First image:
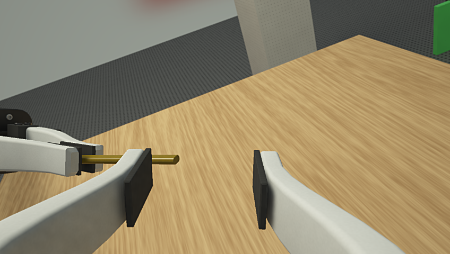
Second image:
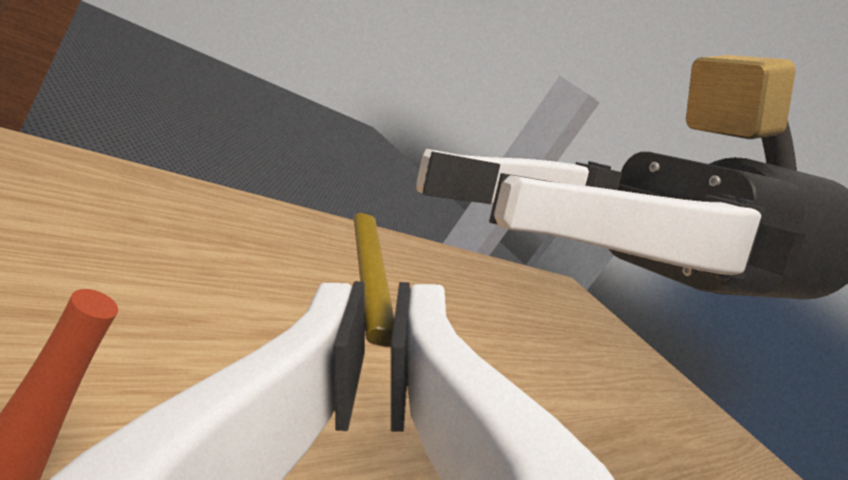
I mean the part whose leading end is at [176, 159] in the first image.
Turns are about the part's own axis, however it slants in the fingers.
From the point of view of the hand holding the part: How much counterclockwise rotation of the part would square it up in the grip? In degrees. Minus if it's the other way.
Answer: 18

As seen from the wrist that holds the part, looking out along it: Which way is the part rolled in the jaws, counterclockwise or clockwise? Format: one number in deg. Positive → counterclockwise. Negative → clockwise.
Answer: -18
